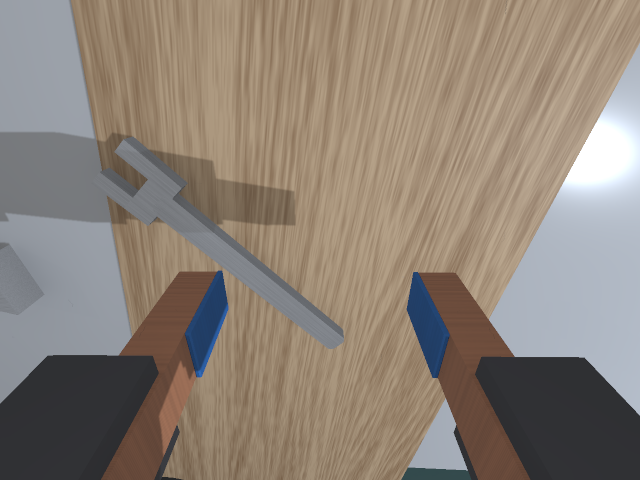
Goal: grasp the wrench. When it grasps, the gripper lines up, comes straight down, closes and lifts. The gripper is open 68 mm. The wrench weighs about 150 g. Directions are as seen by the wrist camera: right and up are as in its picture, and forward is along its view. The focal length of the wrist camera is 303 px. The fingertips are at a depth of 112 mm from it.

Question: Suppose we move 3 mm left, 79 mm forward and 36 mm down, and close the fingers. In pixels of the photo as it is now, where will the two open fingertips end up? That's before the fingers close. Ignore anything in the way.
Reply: (260, 326) and (367, 326)

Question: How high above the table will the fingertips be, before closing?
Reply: 4 mm

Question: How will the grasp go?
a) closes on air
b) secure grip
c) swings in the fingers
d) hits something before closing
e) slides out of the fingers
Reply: b
